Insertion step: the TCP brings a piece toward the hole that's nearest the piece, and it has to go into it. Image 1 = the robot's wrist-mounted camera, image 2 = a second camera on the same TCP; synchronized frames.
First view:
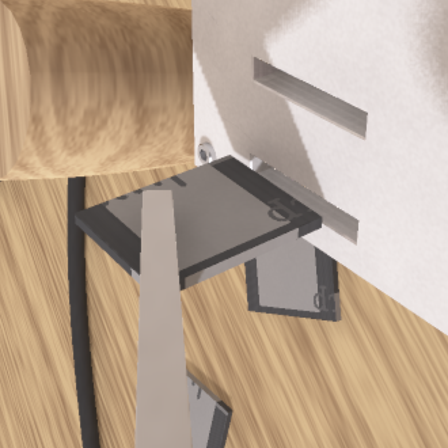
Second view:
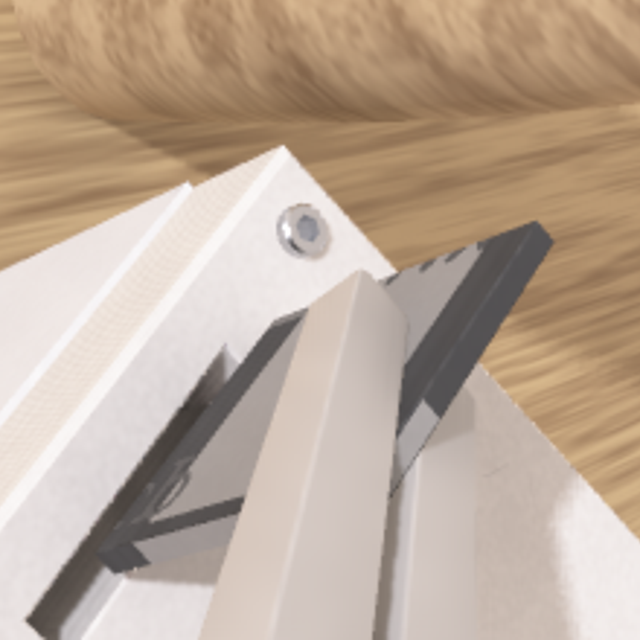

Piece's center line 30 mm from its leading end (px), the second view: (449, 357)
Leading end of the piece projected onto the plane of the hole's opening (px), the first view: (281, 185)
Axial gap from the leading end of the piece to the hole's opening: 2 mm
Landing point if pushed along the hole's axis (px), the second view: (185, 443)
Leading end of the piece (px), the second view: (197, 440)
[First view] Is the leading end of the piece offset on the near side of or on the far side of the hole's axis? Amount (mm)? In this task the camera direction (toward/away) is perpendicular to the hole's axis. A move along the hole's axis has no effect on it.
Far side, 4 mm
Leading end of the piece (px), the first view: (274, 188)
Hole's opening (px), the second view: (152, 493)
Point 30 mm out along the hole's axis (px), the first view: (149, 260)
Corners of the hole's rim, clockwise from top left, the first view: (251, 155), (357, 220), (355, 243), (250, 175)
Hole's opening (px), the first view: (300, 196)
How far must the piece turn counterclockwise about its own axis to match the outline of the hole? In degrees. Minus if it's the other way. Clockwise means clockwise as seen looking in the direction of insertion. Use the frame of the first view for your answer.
2
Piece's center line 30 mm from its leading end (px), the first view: (124, 250)
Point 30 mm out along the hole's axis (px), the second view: (403, 417)
